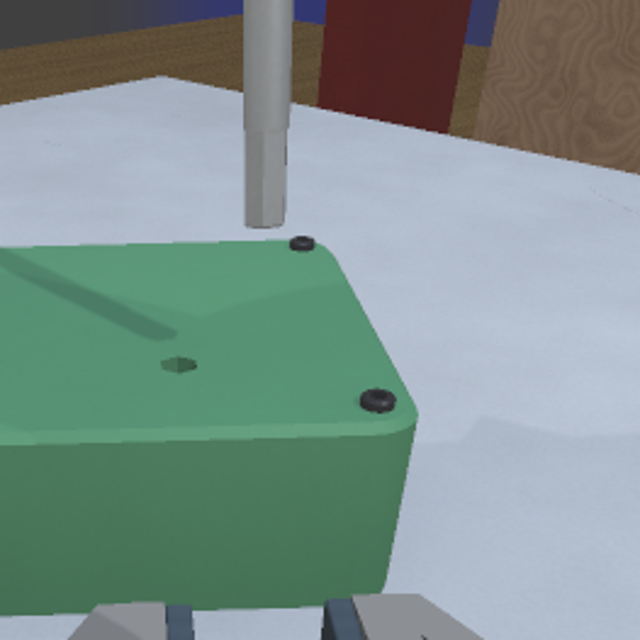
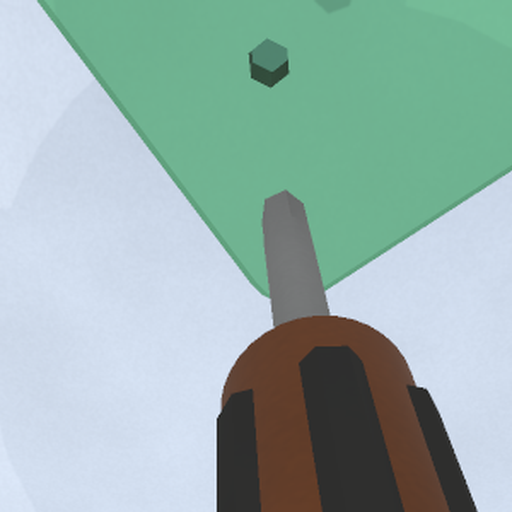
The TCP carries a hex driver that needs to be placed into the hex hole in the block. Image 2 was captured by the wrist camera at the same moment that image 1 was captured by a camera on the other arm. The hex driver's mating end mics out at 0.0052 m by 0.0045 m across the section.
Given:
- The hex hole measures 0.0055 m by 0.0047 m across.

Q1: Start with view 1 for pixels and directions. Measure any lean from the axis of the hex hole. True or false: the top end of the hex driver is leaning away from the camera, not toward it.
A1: True

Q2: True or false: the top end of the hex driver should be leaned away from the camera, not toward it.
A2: False

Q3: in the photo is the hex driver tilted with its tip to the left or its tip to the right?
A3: right

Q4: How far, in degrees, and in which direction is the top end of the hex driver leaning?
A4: 3.1° to the left

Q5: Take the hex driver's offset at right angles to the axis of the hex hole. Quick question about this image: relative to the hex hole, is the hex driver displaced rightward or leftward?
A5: It's displaced rightward.

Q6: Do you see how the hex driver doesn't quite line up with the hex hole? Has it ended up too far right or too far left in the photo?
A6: It's ended up too far right.

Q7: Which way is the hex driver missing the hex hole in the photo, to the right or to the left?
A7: It's missing it to the right.

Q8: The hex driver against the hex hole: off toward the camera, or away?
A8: toward the camera
